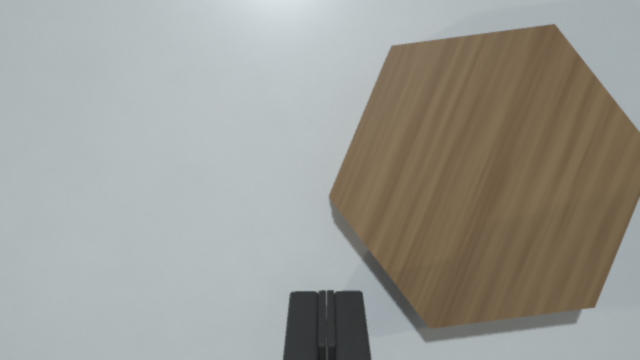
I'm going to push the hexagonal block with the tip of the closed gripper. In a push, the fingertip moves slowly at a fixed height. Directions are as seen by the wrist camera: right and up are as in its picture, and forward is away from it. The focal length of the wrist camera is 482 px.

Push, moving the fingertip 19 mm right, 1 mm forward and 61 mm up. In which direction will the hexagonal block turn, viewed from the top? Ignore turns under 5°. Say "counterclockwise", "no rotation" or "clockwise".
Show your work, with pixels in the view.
The push goes from (326, 320) to (394, 107).
In the view, it goes mostly up.
The center of mass is at (484, 176).
The push's line passes left of the center of mass.
Pushing up, left of the center of mass, turns it clockwise.
Answer: clockwise

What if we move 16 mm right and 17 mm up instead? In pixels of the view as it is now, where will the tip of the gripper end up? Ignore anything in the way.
(383, 262)

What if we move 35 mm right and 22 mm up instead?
(448, 242)
